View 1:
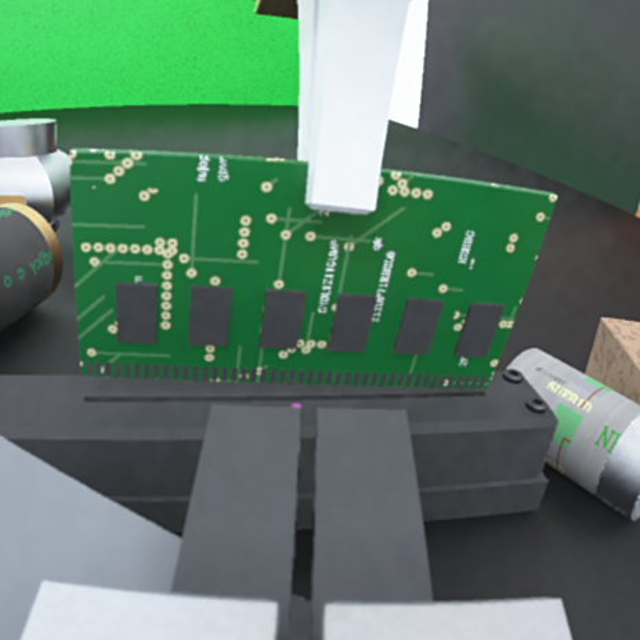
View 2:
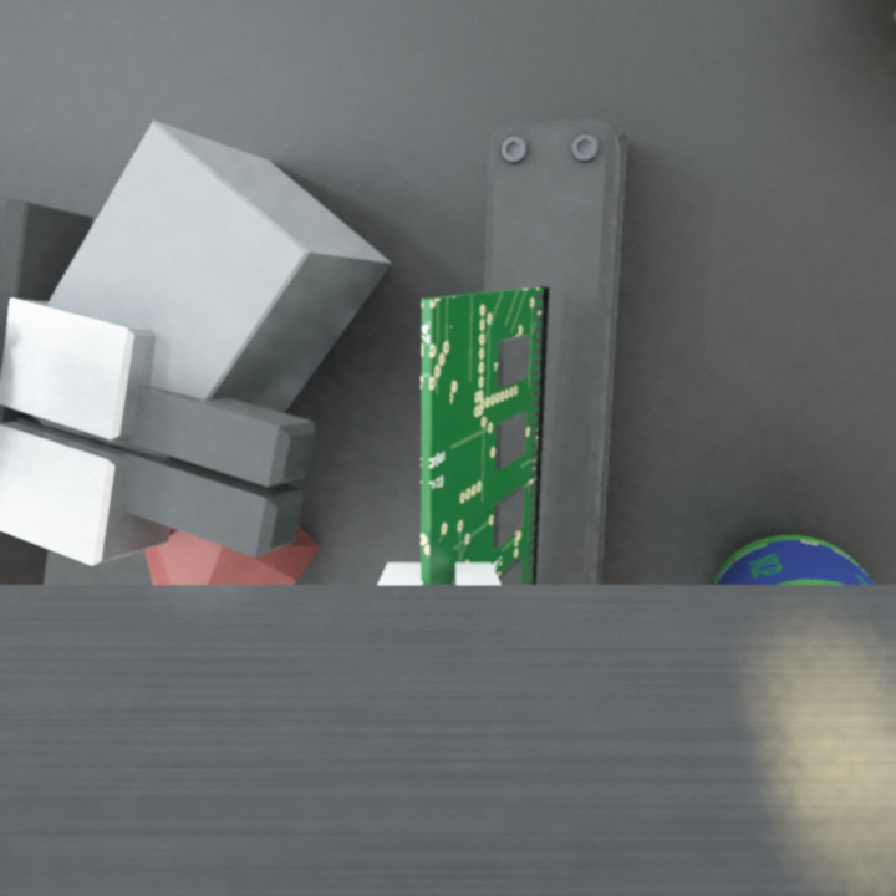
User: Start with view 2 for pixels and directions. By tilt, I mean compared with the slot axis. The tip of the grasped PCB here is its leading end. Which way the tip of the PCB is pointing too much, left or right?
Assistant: It points too much to the right.
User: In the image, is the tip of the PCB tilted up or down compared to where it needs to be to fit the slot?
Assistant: up
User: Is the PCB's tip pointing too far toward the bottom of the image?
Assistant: No
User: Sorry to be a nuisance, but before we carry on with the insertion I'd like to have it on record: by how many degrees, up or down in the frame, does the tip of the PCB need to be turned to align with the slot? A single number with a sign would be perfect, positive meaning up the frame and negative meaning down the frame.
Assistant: -3°
